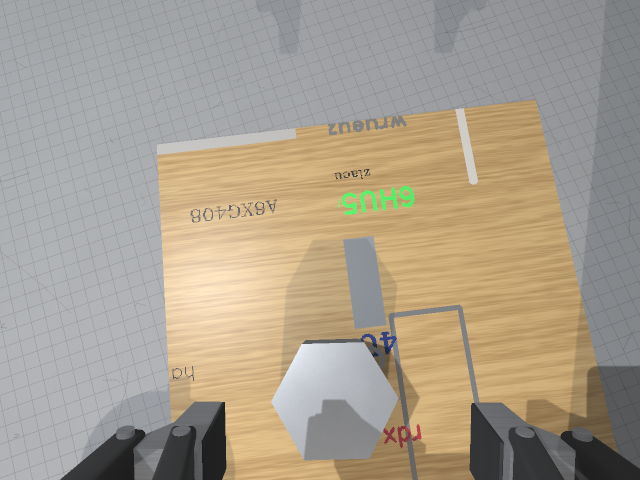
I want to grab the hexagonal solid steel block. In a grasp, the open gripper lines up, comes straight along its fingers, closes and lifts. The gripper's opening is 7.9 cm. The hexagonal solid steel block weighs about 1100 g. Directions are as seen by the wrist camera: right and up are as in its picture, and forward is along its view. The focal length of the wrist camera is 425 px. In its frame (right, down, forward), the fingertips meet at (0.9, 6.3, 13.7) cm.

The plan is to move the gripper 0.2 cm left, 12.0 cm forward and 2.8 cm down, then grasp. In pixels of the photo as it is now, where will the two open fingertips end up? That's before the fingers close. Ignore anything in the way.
(266, 391) and (396, 391)

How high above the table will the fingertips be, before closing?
2.0 cm

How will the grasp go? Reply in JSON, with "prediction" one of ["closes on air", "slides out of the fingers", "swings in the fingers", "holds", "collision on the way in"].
{"prediction": "holds"}

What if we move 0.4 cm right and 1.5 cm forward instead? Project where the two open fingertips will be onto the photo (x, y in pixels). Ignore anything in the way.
(246, 416) and (466, 416)

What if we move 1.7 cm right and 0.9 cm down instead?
(278, 464) and (522, 465)

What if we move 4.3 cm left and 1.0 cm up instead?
(92, 404) and (336, 405)

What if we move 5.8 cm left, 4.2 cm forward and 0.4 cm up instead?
(110, 381) and (297, 381)
